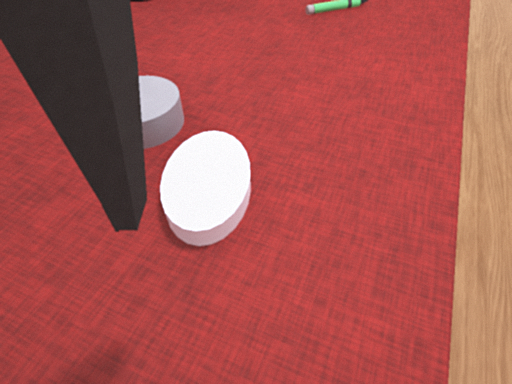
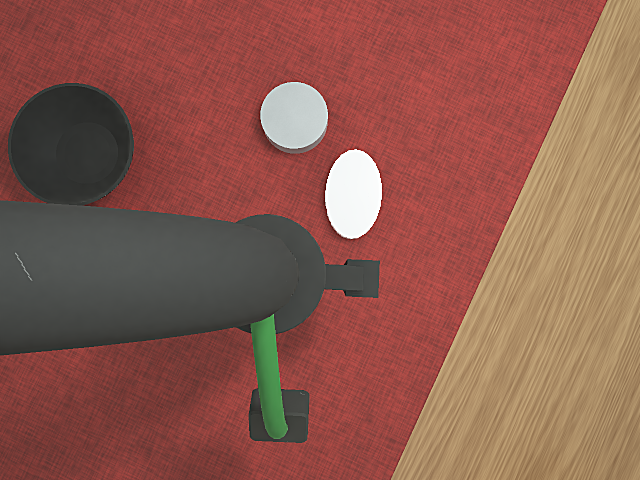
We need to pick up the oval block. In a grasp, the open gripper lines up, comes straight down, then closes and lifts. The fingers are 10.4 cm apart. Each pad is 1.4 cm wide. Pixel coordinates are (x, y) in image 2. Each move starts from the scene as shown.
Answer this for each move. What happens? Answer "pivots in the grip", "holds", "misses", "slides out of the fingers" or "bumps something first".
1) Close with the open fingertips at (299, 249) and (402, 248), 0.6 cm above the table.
misses
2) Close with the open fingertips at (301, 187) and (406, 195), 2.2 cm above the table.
misses
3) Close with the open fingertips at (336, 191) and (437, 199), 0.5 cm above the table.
bumps something first
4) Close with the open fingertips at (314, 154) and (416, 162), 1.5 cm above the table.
bumps something first
